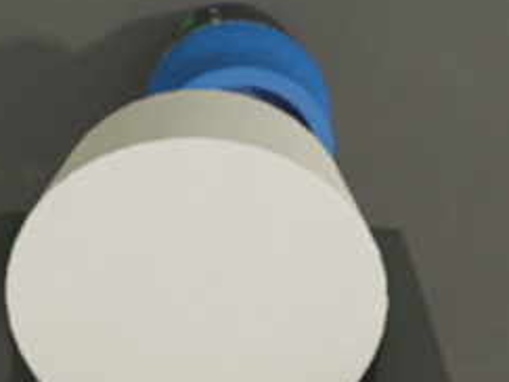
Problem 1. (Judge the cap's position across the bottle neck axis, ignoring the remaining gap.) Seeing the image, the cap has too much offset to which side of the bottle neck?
The left
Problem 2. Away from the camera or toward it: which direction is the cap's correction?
Away from the camera.
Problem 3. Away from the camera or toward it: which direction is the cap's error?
Toward the camera.
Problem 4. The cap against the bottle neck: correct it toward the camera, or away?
away
